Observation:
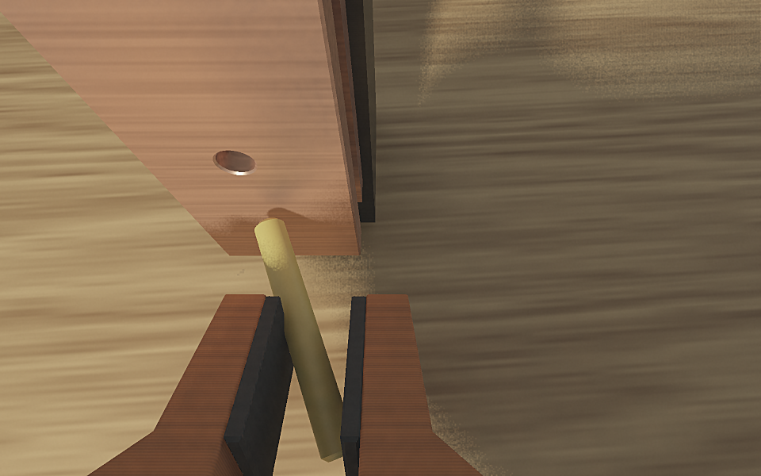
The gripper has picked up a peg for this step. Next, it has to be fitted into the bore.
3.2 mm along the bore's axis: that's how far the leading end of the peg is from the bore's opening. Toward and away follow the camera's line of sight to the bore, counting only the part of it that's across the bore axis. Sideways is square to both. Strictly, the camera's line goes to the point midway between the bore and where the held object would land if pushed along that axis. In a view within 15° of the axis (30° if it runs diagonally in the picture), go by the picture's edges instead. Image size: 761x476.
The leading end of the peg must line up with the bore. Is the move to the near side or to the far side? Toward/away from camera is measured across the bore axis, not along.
near side
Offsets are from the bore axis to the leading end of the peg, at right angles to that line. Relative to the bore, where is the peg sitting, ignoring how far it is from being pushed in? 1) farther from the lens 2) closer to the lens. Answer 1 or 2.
1
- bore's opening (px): (235, 163)
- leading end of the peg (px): (268, 223)
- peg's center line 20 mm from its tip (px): (298, 318)
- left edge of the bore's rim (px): (215, 159)
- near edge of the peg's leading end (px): (269, 217)
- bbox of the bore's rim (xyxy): [215, 151, 255, 173]
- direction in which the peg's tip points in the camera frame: [-0.37, -0.85, 0.37]
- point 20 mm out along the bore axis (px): (214, 280)
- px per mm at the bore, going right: 6.6
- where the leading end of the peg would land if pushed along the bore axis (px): (270, 209)
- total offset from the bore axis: 16 mm
